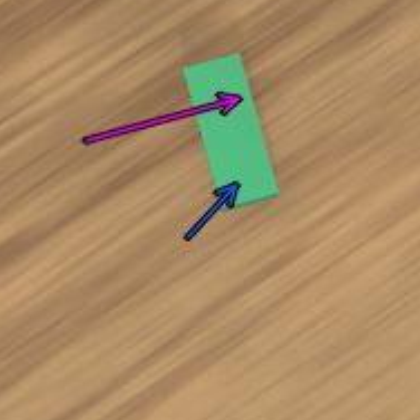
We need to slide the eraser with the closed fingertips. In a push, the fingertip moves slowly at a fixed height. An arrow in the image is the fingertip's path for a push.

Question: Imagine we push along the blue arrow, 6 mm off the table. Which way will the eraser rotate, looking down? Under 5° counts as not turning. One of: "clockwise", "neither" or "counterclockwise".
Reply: counterclockwise
